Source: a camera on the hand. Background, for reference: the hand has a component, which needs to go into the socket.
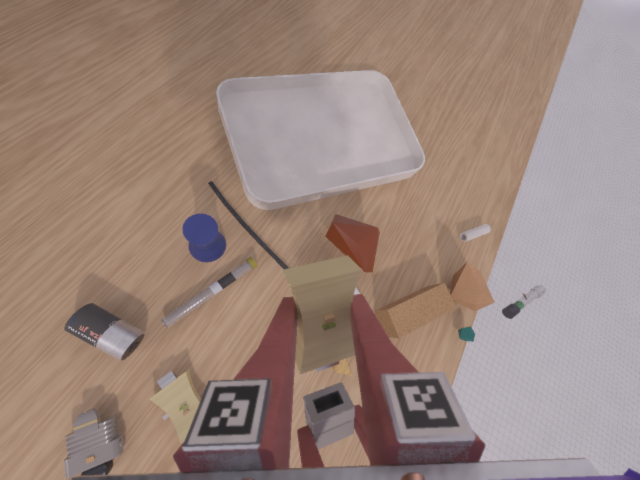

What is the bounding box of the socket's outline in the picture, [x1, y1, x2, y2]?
[313, 391, 342, 412]
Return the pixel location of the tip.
[326, 364]
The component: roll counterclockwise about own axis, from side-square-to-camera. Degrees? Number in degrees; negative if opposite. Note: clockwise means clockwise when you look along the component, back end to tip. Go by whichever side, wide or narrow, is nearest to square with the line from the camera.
19
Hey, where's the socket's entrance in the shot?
[328, 401]
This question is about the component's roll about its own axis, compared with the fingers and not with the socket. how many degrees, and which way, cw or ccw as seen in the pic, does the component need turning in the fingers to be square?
20° cw
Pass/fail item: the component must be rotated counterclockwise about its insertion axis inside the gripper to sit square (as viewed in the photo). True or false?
False
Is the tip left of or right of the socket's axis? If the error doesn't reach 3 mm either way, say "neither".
neither
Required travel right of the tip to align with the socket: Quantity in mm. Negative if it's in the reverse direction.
0.0
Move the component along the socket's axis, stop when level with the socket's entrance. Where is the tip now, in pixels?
[327, 394]
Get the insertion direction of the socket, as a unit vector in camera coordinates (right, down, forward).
[0.05, 0.91, 0.41]
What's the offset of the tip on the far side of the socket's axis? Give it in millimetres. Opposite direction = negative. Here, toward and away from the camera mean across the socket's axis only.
4.1
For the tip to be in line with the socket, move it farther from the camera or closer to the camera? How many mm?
Closer, 4.1 mm
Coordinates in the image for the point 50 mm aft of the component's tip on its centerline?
[322, 282]
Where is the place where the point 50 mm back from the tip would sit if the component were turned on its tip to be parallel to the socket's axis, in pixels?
[322, 282]
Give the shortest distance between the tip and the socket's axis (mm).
4.1 mm
